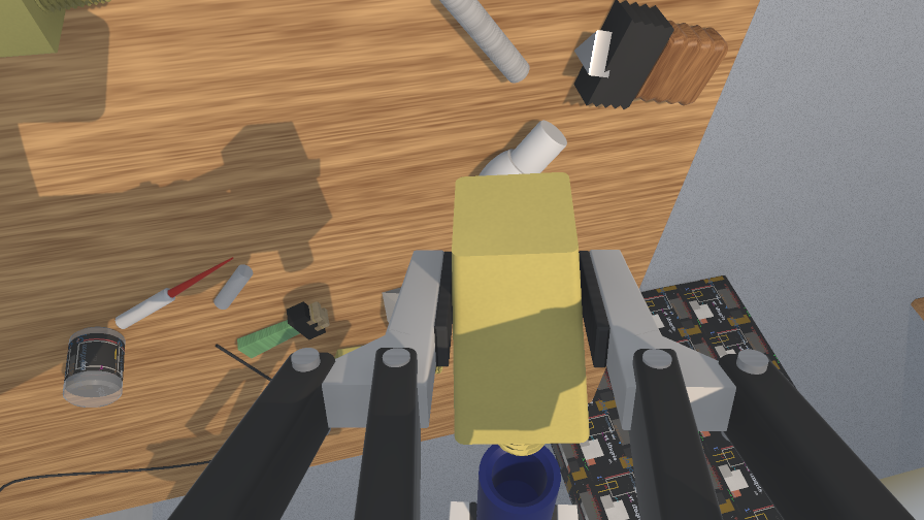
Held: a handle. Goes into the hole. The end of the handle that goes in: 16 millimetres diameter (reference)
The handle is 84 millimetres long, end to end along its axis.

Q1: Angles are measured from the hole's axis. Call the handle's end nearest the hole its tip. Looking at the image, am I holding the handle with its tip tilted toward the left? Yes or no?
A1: No
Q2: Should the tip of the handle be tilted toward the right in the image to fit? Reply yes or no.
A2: no
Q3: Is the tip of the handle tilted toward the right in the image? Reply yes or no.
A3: yes
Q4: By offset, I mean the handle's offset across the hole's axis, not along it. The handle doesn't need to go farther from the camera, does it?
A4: No, it doesn't.
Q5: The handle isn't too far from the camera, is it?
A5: Yes, it is.
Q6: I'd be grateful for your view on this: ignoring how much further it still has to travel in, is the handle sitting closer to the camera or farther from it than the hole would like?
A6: farther
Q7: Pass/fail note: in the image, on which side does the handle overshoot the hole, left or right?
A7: Left
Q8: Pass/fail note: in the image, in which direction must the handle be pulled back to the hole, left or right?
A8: Right
